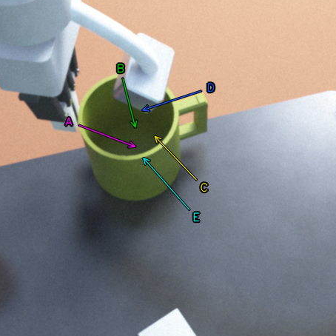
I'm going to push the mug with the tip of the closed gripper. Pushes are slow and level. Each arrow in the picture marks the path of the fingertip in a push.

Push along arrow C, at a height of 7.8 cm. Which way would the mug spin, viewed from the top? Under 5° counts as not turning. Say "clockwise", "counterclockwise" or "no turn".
no turn
